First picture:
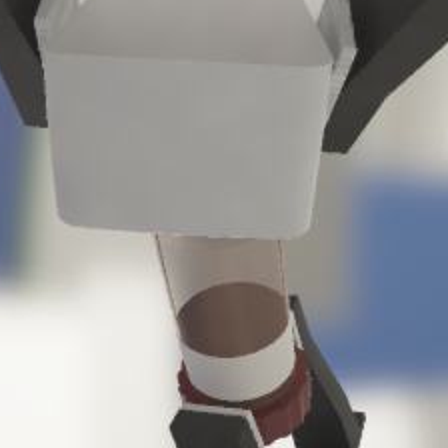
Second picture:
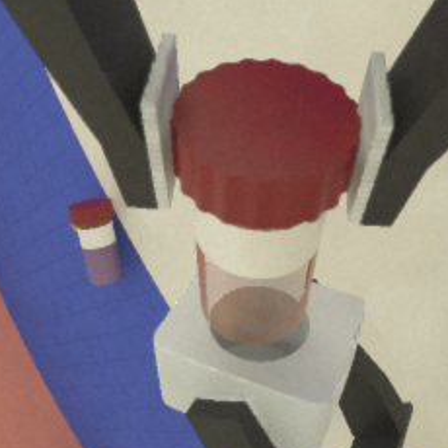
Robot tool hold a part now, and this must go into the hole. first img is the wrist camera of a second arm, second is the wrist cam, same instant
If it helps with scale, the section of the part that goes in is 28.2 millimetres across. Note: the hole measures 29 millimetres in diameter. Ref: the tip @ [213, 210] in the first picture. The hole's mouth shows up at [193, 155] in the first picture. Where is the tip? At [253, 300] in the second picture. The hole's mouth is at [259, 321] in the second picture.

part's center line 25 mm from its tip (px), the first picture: [228, 298]
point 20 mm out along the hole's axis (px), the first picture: [191, 233]
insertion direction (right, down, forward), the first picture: [0.07, -0.92, -0.38]
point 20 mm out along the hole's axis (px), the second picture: [263, 272]
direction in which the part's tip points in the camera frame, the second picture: [-0.14, 0.72, 0.68]
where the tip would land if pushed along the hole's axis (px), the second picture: [251, 332]
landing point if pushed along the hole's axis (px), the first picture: [216, 155]

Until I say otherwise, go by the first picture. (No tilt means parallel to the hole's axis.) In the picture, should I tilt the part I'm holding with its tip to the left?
No

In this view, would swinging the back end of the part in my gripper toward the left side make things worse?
No

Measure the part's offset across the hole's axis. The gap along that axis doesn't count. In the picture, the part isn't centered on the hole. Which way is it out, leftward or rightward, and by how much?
Rightward, 4.7 mm

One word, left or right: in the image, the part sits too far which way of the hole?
right

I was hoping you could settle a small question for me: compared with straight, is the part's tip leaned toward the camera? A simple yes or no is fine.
No

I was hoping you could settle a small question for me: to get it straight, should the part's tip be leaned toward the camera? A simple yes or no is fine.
Yes

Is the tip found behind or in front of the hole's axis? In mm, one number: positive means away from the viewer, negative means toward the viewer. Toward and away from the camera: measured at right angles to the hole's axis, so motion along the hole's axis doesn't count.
0.4
